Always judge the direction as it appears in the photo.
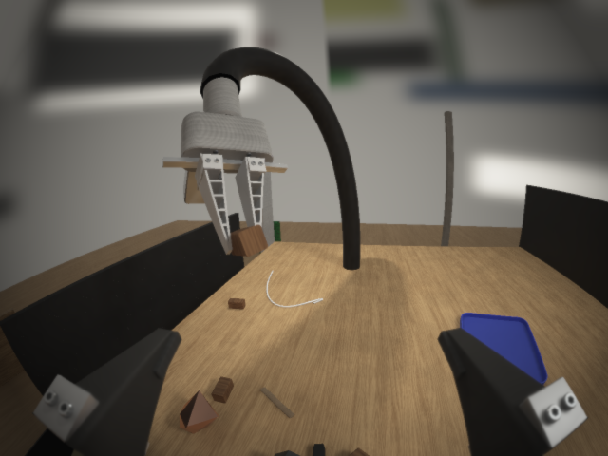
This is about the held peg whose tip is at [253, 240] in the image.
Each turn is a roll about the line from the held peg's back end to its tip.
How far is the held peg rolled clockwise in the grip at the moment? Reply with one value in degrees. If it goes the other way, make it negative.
-17.6
